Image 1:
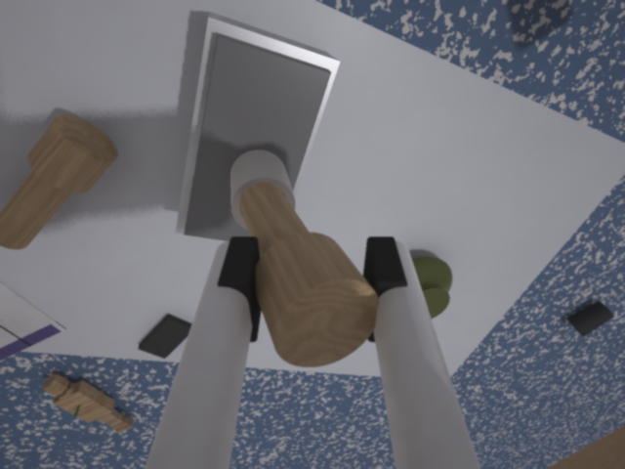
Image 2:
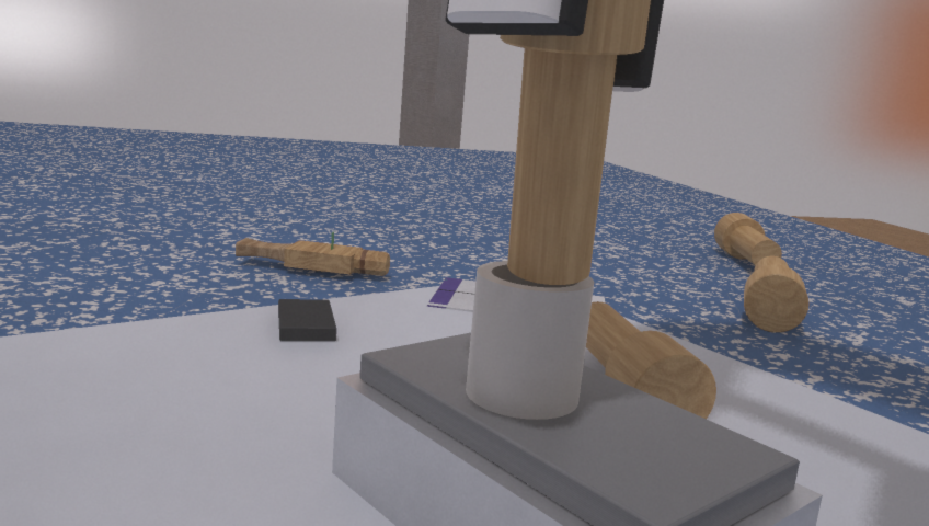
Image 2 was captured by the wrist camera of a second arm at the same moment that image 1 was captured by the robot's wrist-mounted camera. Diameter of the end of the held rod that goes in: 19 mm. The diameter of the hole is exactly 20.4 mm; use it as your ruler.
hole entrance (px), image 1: (263, 206)
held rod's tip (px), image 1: (262, 203)
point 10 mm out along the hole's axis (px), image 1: (266, 219)
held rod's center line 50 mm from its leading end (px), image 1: (300, 273)
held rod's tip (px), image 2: (548, 267)
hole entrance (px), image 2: (535, 275)
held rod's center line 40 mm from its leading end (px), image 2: (566, 93)
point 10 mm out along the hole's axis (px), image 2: (539, 233)
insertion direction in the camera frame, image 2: [-0.09, 0.97, 0.24]
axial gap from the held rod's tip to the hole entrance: 2 mm
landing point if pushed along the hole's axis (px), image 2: (547, 277)
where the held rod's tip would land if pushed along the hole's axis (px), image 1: (261, 201)
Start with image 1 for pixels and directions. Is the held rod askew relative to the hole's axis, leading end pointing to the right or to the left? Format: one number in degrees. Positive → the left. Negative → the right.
9.1
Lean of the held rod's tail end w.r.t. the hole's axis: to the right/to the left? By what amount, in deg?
right, 9.1°
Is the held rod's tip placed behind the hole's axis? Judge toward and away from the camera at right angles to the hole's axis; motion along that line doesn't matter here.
no
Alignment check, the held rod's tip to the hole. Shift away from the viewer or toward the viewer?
away
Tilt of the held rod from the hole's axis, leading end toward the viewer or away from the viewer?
away
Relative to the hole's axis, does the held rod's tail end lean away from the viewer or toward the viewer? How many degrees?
toward, 2.5°
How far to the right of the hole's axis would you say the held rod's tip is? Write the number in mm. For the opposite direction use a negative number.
0
